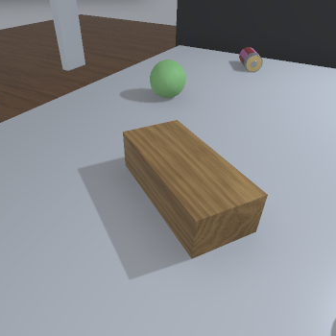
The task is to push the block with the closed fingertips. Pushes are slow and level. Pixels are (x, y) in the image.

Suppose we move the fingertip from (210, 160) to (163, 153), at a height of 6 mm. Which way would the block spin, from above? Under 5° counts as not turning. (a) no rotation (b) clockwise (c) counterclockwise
c
